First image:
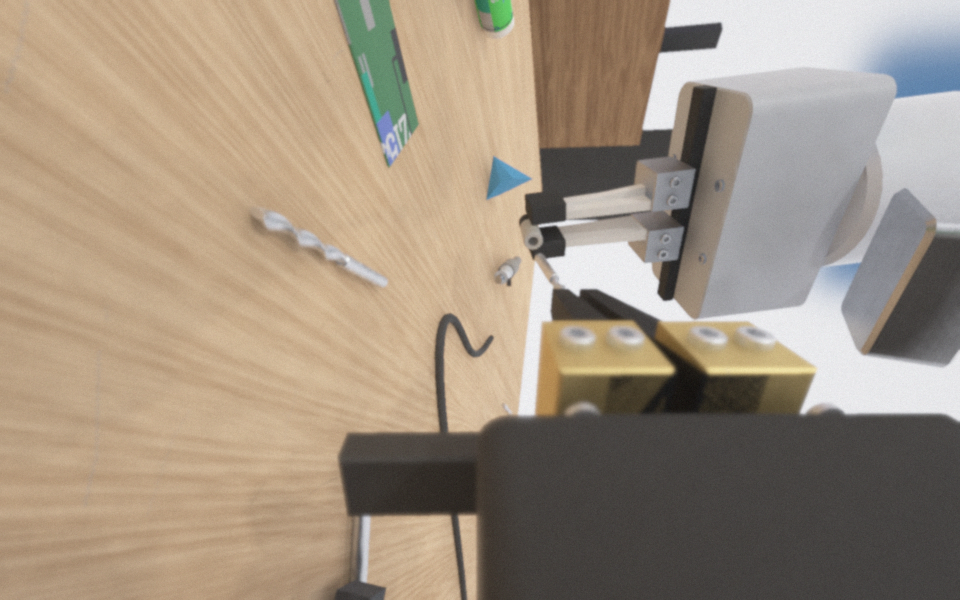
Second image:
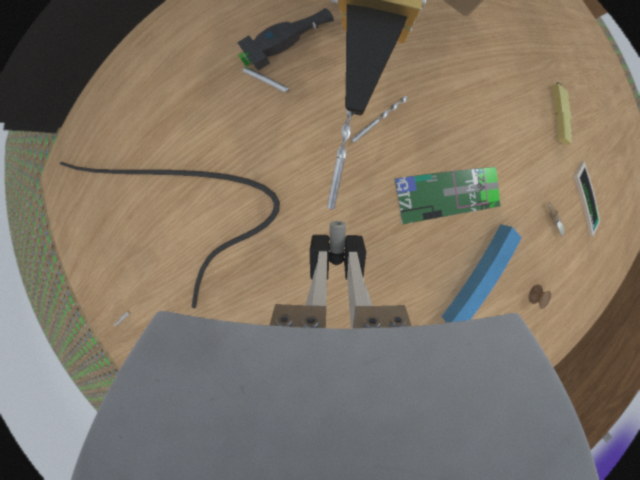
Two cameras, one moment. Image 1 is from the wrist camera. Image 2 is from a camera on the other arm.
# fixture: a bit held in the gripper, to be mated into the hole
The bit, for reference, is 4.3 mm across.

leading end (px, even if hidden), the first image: (539, 258)
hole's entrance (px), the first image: (533, 241)
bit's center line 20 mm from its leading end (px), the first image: (550, 274)
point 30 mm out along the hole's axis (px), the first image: (543, 275)
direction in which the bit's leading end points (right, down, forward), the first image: [-0.07, -0.41, 0.91]
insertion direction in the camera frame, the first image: [-0.02, -0.56, 0.83]
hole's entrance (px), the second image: (337, 223)
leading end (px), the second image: (330, 208)
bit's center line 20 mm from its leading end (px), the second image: (338, 169)
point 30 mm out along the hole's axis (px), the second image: (339, 165)
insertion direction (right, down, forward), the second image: [-0.01, 0.90, 0.44]
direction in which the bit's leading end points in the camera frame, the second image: [-0.17, 0.85, 0.50]
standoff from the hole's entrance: 8.6 mm
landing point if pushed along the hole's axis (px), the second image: (330, 224)
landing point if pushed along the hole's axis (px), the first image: (536, 249)
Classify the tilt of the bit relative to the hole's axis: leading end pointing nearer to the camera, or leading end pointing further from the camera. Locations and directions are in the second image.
further
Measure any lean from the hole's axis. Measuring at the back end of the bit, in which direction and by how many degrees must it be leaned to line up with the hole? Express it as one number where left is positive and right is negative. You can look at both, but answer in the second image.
+9°
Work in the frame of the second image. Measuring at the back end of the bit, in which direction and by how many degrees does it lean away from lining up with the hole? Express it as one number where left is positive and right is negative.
-9°
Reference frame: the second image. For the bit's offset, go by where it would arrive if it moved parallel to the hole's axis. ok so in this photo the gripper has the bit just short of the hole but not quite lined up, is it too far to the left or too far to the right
too far to the left
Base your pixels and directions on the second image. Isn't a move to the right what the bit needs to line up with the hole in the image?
Yes
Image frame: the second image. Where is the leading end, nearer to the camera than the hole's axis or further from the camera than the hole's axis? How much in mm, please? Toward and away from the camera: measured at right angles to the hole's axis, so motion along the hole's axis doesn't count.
1.5 mm nearer
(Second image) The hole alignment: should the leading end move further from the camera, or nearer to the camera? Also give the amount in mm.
1.5 mm further
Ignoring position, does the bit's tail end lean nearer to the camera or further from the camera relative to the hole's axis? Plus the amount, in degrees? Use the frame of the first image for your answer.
8 degrees nearer
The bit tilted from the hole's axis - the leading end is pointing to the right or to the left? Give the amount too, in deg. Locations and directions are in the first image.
6 degrees left
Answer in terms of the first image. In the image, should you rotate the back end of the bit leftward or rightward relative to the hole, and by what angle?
Leftward, 6°
